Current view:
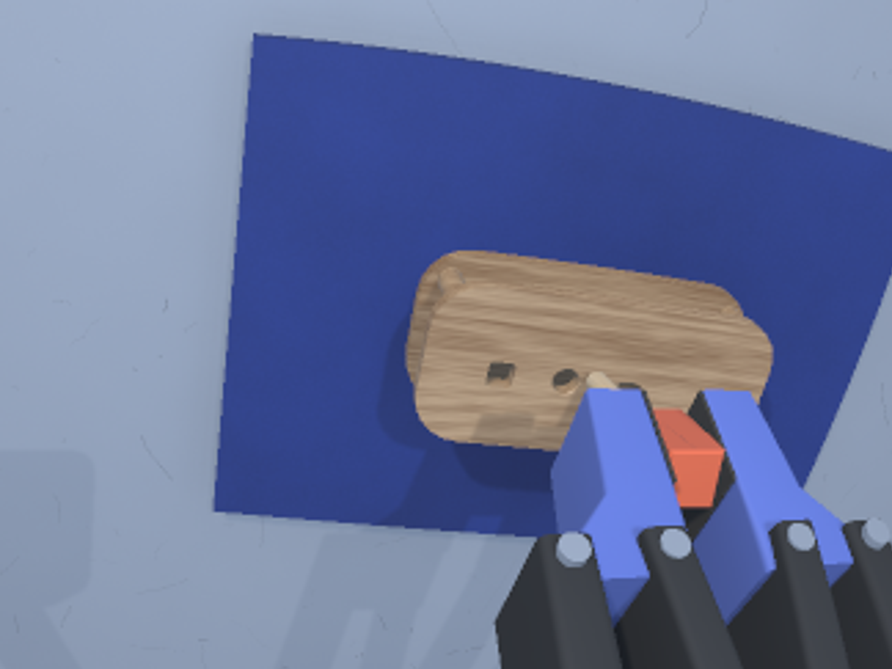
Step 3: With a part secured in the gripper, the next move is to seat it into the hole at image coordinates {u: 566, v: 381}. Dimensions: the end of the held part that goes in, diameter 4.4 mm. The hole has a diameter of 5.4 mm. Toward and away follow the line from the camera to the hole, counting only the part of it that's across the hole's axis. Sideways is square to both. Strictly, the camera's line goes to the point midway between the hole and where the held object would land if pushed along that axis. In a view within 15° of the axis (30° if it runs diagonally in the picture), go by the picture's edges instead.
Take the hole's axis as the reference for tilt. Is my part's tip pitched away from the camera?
Yes.
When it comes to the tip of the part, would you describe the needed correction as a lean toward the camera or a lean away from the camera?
Toward
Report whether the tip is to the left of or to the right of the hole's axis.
right
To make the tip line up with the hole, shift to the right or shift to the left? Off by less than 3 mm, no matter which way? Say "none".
left
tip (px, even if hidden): [595, 381]
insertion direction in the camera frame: [0.06, -0.54, 0.84]
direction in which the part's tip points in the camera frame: [0.00, -0.39, 0.92]
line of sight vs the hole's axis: 34°
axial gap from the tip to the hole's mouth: 1.6 mm
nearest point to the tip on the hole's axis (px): [568, 386]
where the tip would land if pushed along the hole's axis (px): [593, 376]
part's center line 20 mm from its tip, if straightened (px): [626, 440]
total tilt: 10°
